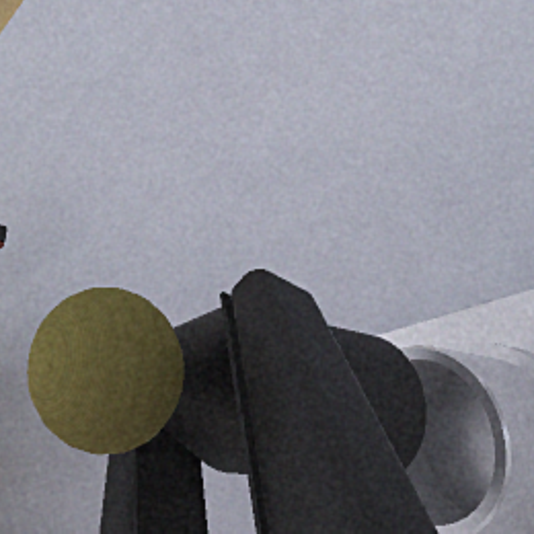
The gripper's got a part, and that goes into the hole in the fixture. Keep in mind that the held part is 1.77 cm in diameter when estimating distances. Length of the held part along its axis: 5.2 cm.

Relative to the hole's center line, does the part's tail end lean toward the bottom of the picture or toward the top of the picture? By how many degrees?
up, 1 degree
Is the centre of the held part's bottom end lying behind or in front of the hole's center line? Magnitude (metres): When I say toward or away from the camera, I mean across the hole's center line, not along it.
behind, 0.0028 m
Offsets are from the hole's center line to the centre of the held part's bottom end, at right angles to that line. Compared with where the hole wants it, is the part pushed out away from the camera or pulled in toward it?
Pushed out
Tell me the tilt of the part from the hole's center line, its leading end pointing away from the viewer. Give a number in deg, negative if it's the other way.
1
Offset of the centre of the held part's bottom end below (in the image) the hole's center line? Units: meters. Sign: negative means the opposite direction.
-0.0034
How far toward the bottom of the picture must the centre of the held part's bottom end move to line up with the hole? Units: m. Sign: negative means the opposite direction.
0.0034
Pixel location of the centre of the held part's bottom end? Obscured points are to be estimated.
(367, 405)
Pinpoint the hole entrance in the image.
(423, 439)
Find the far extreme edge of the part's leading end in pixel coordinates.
(316, 401)
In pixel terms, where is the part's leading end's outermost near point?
(425, 410)
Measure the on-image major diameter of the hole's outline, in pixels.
169 px
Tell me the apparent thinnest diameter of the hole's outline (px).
129 px
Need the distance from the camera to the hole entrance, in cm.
12.9 cm
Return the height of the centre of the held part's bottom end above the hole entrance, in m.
0.0079 m
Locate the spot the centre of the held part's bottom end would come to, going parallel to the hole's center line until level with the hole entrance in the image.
(404, 409)
